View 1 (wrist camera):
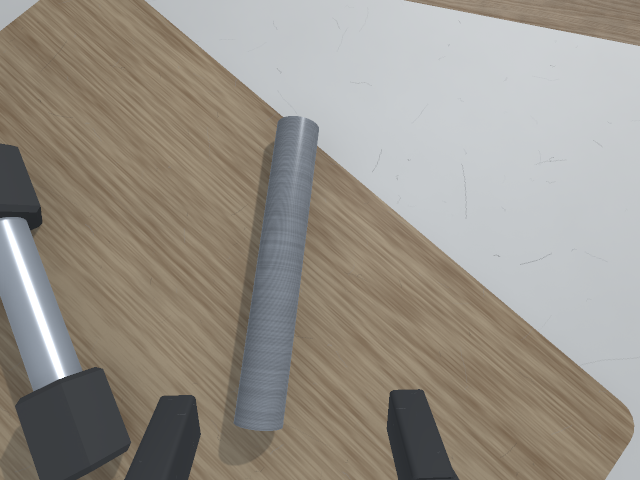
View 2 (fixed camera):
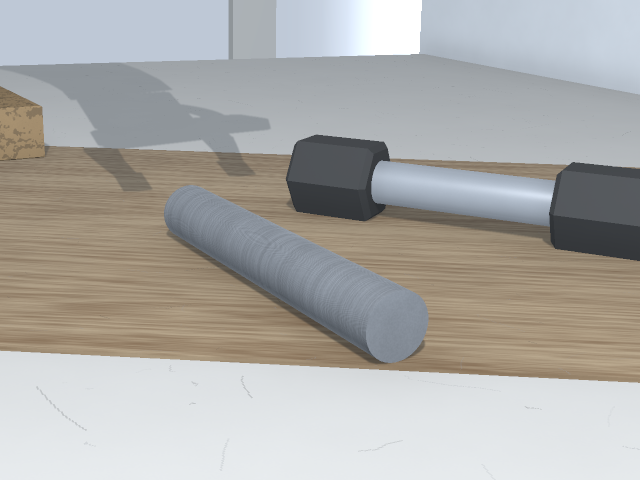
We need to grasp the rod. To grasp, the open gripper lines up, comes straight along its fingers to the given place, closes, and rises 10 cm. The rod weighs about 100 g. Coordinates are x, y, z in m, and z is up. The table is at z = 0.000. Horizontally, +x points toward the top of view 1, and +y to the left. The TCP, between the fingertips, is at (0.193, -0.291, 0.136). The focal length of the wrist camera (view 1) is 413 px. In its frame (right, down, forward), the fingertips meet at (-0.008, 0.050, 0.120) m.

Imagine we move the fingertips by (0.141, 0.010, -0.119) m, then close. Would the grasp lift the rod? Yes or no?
Yes

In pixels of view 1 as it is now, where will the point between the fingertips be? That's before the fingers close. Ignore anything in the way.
(286, 145)

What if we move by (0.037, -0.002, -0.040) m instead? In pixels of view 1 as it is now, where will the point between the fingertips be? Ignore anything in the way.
(303, 295)

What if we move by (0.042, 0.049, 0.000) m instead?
(136, 270)

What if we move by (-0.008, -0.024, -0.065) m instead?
(353, 403)

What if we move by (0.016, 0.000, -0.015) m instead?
(296, 352)

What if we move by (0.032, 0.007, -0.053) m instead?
(281, 311)

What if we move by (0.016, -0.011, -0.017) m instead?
(328, 353)
